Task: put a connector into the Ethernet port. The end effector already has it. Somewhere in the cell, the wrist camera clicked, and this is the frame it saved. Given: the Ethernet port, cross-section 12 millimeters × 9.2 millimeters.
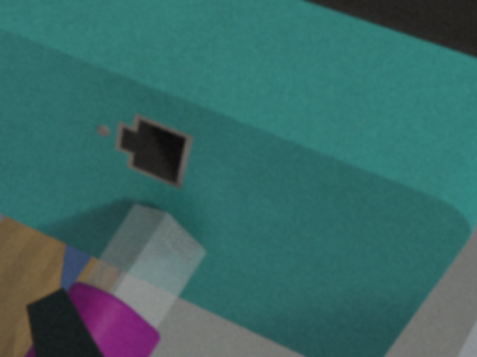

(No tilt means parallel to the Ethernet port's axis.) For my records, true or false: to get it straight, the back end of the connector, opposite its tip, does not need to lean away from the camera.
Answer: True
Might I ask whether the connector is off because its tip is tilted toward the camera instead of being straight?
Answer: Yes
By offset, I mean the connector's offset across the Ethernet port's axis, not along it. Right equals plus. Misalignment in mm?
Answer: 7.4 mm
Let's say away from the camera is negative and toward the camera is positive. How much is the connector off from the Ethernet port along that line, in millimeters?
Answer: -13.8 mm
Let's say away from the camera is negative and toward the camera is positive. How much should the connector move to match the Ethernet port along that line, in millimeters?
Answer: +13.8 mm
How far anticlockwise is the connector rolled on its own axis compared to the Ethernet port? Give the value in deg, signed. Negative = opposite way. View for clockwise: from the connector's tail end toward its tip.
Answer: 34
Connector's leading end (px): (171, 226)
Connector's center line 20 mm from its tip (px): (100, 335)
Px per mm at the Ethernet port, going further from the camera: 3.9
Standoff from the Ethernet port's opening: 1.6 mm
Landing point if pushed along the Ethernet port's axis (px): (176, 218)
